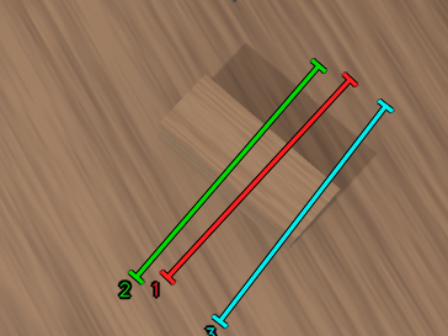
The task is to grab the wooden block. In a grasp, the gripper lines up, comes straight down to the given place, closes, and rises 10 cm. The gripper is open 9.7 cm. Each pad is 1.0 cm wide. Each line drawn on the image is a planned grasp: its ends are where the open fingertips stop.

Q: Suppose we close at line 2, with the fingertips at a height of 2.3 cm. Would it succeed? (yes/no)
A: no
